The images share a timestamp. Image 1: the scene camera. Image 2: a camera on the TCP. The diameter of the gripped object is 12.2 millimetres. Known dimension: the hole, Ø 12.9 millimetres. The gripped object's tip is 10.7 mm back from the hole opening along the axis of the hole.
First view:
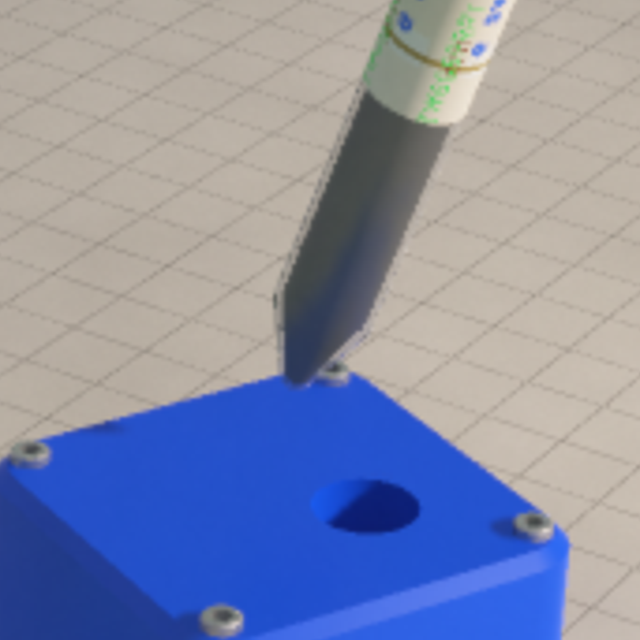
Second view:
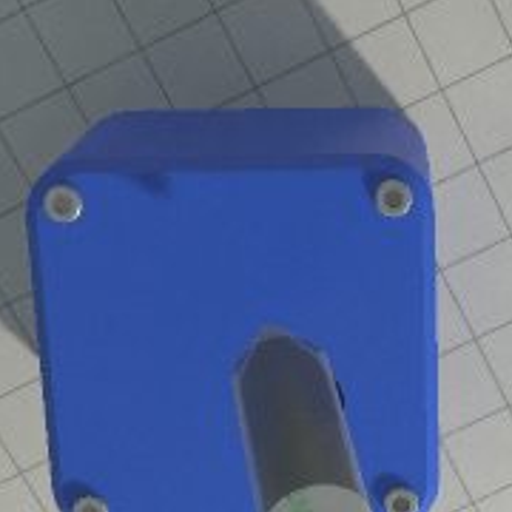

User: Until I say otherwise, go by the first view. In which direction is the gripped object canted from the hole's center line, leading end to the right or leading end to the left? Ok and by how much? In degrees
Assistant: left, 17 deg

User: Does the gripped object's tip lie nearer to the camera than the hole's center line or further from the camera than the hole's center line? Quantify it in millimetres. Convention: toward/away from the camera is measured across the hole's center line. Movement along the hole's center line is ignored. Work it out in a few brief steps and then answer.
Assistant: The first view: leading end at (292, 383), hole at (365, 506)
The second view: leading end at (271, 333), hole at (297, 405)
Let g be the gap along the axis, d the offset away from the first view's camera, and s the offset to the right in the first view
s ≈ -9.4 mm
In the first view it looks 14.0 mm out along the axis: 0.87 g + 0.5 d + 0.01 s = 14.0
In the second view it looks -8.6 mm out along the axis: 0.32 g - 0.87 d + 0.38 s = -8.6
Solving: g = 10.6 mm, d = 9.7 mm
So: further, 9.7 mm

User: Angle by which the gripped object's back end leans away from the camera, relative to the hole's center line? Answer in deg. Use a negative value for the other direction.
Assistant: -7
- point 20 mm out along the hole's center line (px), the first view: (374, 355)
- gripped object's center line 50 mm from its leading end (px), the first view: (439, 33)
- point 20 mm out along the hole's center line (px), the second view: (289, 455)
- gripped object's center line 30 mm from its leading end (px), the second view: (303, 467)
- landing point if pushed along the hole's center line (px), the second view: (276, 312)
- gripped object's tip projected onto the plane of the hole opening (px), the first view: (288, 461)

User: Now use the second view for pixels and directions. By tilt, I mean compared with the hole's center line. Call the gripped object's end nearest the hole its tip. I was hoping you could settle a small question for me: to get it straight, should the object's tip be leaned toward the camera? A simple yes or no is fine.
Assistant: No
